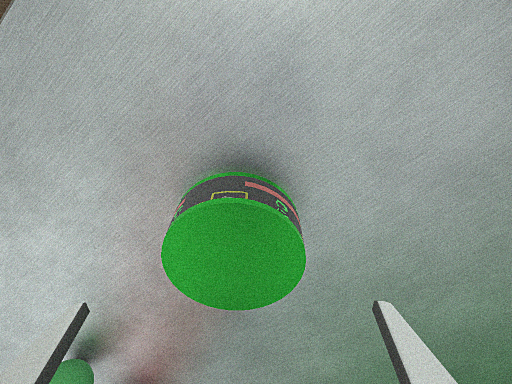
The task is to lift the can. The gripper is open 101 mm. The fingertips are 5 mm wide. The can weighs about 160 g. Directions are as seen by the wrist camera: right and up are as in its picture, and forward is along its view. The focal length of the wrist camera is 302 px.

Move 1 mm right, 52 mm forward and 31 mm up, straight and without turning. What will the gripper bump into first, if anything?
Nothing

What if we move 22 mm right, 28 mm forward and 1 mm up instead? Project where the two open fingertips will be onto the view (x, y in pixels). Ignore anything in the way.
(171, 282) and (397, 280)

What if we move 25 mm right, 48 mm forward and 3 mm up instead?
(187, 266) and (384, 264)

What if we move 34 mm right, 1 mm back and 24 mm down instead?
(182, 376) and (472, 375)
